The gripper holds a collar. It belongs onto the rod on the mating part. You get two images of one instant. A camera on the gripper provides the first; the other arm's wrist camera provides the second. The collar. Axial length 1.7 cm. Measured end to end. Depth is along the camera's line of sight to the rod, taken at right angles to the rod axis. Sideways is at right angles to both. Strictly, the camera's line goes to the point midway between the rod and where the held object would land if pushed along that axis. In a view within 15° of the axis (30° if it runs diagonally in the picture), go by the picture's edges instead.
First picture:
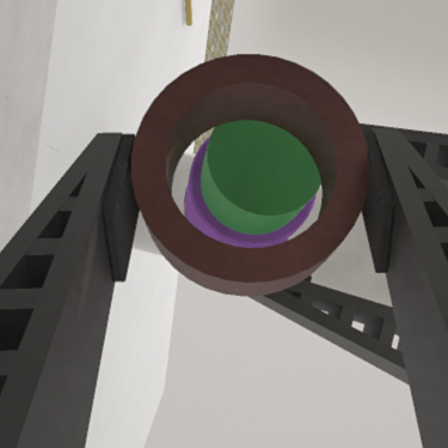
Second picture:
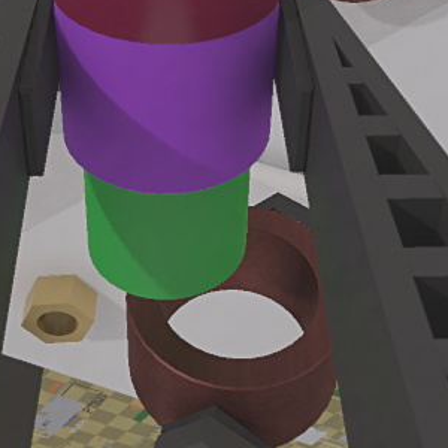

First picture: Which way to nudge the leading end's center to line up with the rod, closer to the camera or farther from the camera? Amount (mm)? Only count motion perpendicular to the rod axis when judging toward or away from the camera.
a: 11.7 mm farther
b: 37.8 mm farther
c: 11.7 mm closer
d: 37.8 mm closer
a

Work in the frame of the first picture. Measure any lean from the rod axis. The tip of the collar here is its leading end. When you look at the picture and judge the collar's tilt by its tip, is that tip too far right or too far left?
The tip is too far right.
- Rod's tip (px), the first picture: (268, 155)
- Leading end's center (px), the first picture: (247, 190)
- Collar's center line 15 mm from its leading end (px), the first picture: (252, 166)
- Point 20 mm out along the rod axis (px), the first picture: (285, 123)
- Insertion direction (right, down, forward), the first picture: [-0.20, 0.30, 0.93]
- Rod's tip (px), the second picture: (167, 238)
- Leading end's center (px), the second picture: (238, 287)
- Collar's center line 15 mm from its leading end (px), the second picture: (234, 344)
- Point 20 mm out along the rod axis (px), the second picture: (167, 329)
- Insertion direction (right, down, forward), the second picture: [0.03, -0.87, -0.49]
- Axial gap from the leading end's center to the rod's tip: 13.0 mm
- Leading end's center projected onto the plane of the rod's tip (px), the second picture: (241, 226)
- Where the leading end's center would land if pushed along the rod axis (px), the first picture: (239, 206)

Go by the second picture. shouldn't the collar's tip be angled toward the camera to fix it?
no

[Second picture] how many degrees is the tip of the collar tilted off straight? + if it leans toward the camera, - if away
+4.7°
